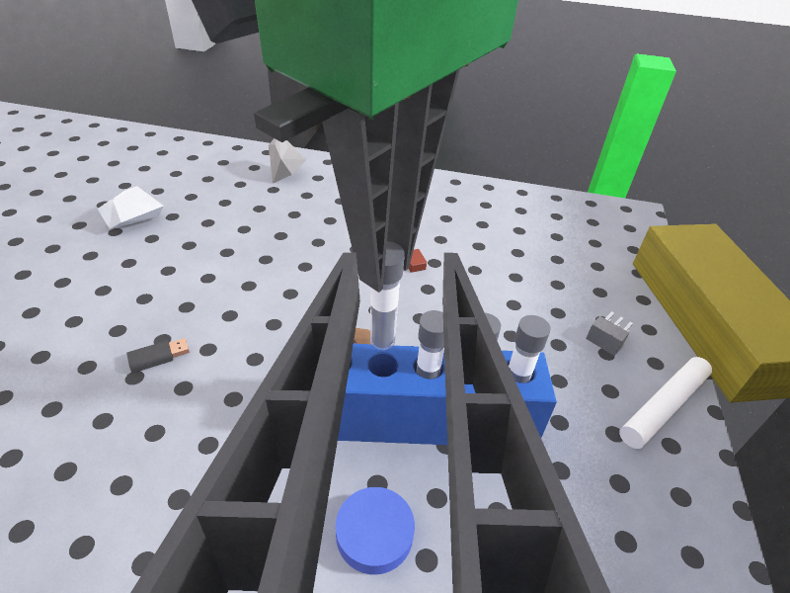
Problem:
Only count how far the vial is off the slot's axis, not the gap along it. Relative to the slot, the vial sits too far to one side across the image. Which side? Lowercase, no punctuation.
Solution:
left

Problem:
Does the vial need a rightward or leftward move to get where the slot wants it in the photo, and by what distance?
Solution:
Rightward, 1 mm

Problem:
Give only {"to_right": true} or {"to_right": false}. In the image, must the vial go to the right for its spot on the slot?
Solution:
{"to_right": true}

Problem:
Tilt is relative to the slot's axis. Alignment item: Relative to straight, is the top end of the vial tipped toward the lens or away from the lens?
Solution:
The top end is tipped 5° toward the lens.
